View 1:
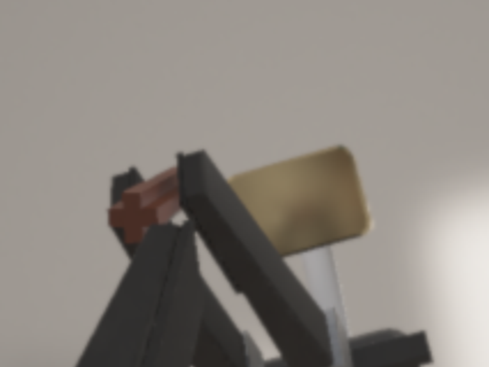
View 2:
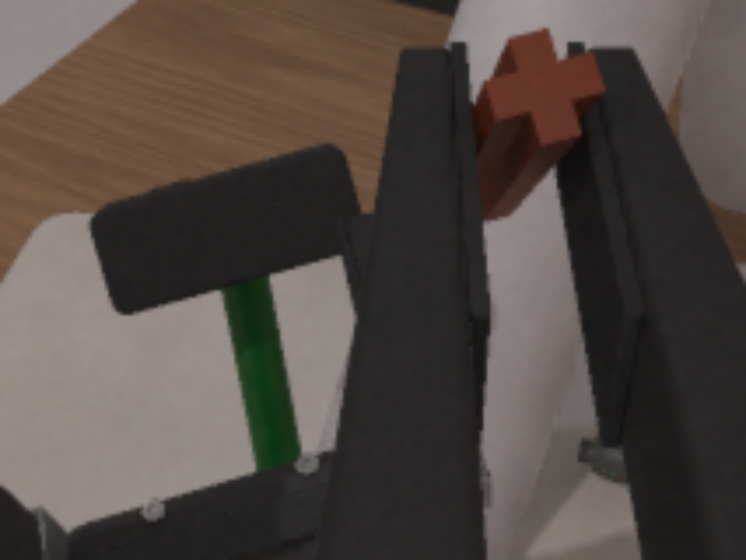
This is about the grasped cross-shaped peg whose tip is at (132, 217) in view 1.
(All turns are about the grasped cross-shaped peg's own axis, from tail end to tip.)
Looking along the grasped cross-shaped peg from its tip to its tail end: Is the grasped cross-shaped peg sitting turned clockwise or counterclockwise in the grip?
Clockwise

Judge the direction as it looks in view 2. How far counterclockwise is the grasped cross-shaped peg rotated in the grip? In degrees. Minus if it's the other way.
16

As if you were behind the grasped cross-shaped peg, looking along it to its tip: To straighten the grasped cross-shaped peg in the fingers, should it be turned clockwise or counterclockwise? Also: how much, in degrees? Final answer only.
Clockwise, 16 degrees

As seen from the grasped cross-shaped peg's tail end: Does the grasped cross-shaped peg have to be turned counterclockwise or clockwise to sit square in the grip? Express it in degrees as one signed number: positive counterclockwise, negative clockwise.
-16
